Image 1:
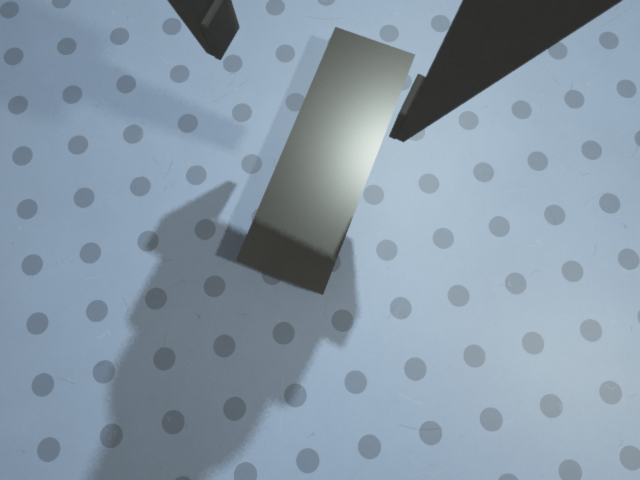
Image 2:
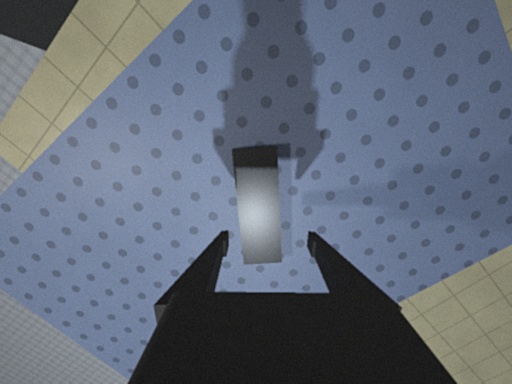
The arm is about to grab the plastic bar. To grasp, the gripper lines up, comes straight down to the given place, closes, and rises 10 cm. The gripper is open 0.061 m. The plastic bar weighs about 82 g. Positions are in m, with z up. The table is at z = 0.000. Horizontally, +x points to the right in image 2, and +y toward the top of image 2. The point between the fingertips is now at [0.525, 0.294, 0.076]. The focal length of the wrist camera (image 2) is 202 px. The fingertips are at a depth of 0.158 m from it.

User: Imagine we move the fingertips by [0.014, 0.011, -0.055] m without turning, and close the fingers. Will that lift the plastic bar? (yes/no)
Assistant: no

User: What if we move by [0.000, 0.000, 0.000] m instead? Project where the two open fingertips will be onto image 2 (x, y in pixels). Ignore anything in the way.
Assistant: [229, 237] and [307, 238]

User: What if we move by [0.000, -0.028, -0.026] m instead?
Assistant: [233, 249] and [298, 249]

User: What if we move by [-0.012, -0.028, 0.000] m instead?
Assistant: [216, 268] and [290, 269]

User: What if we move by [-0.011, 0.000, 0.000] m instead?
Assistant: [215, 237] and [293, 238]
